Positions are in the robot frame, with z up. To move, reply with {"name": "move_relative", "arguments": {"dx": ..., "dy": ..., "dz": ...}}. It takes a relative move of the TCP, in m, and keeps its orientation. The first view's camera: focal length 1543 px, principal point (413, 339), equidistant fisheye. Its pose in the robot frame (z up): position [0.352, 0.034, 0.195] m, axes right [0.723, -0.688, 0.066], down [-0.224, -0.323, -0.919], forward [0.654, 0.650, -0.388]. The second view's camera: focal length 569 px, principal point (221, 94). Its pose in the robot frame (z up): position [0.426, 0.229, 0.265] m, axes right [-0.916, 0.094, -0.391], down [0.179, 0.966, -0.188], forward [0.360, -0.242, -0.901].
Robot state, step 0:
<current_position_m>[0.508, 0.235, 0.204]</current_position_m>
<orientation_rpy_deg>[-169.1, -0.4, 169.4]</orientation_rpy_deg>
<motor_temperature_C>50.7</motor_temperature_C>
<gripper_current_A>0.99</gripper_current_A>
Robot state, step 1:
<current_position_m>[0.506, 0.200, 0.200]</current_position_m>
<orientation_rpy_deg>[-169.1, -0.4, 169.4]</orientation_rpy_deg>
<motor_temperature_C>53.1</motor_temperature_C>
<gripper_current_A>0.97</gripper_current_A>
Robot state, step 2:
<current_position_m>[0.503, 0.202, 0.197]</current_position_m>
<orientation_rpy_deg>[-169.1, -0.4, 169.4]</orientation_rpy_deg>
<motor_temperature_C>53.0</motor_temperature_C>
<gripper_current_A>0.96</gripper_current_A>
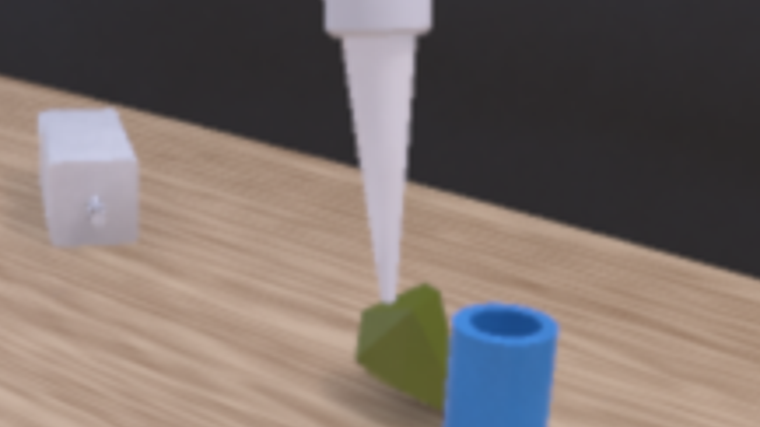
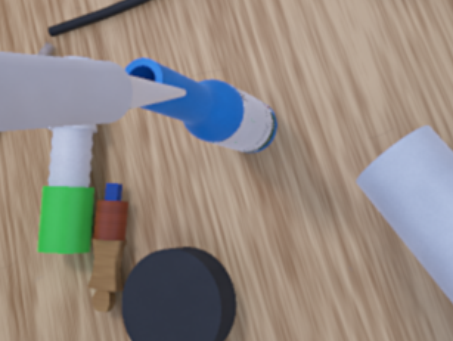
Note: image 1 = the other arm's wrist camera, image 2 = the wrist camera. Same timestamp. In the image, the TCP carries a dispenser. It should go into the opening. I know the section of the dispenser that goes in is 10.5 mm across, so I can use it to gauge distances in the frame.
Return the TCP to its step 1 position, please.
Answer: {"name": "move_relative", "arguments": {"dx": 0.003, "dy": -0.002, "dz": 0.003}}
